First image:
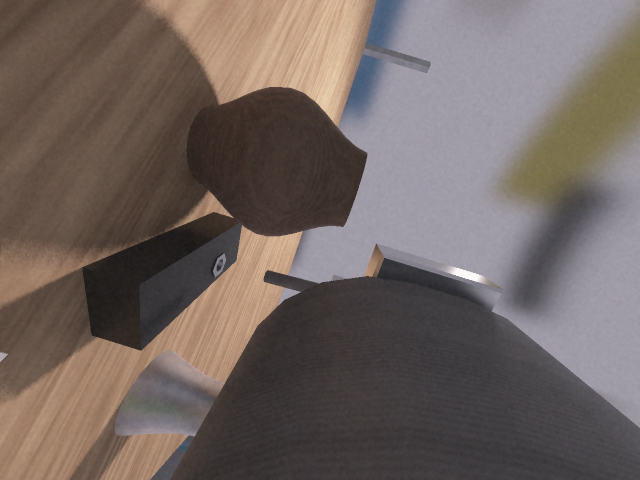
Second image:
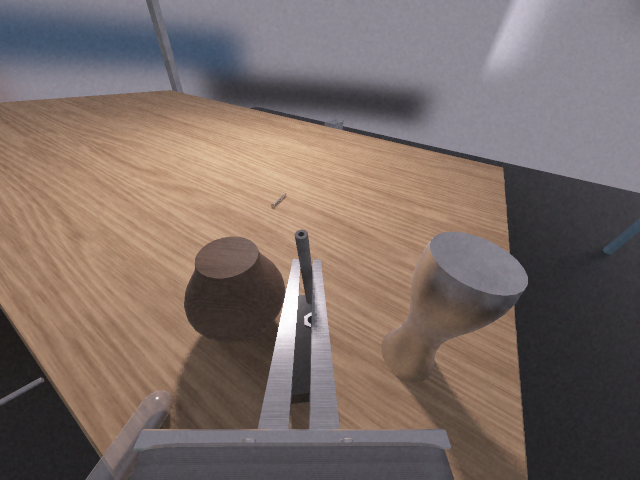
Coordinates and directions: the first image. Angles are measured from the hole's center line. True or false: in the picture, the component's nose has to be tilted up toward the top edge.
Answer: True
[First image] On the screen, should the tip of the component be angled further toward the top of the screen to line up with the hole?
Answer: Yes
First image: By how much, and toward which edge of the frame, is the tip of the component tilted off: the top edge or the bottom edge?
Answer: 2° toward the bottom edge
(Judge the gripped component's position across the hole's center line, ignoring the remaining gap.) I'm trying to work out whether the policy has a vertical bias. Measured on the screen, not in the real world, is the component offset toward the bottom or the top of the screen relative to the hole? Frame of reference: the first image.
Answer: Top
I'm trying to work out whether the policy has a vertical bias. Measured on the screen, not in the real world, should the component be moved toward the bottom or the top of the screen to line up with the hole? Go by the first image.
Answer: Bottom
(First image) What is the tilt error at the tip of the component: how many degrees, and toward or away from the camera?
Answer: 10° away from the camera
